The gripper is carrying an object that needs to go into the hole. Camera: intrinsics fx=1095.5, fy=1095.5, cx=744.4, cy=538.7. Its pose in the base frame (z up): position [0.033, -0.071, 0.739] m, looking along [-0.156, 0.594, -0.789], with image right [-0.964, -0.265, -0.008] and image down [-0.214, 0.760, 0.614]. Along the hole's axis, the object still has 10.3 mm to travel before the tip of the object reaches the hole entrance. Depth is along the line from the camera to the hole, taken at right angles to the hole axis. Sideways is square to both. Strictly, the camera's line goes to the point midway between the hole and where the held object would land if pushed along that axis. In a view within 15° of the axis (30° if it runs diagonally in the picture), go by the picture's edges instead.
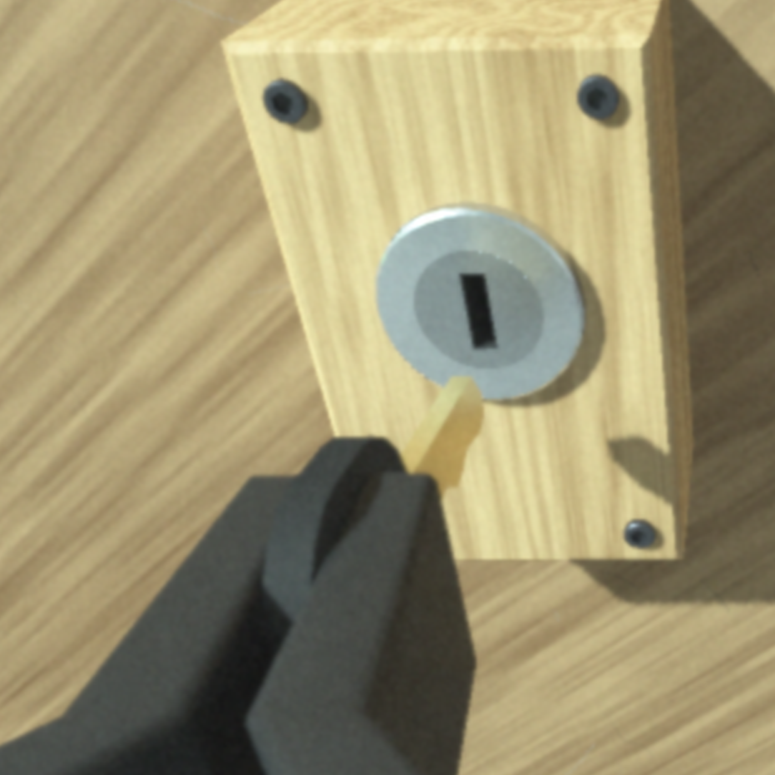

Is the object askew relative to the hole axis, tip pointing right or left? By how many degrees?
Right, 4 degrees
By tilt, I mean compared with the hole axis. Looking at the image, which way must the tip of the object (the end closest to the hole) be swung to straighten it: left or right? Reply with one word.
left
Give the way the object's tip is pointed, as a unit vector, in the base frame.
[-0.04, 0.14, -0.99]
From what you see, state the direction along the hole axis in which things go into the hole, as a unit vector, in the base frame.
[0.00, 0.00, -1.00]
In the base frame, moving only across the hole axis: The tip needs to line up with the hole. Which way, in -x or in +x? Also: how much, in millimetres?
+x, 2.1 mm
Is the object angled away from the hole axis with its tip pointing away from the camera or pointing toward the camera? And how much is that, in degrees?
Away, 7 degrees
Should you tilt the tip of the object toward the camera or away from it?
toward
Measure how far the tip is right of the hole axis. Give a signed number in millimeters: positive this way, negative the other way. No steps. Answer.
3.2
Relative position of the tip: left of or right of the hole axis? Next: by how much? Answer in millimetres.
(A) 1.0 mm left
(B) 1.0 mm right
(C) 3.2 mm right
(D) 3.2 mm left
C
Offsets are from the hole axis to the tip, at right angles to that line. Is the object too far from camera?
Yes
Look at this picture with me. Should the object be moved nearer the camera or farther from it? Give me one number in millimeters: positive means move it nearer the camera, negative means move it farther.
+4.9 mm
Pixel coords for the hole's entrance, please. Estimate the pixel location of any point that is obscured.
[479, 311]
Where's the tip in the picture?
[473, 403]
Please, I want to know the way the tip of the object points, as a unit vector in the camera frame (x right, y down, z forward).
[0.01, -0.50, 0.87]
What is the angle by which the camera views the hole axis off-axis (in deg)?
29 degrees
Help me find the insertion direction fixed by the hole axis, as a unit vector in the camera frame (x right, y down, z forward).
[0.01, -0.61, 0.79]
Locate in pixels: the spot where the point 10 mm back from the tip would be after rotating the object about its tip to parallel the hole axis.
[453, 454]
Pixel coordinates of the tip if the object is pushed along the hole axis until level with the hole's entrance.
[491, 357]
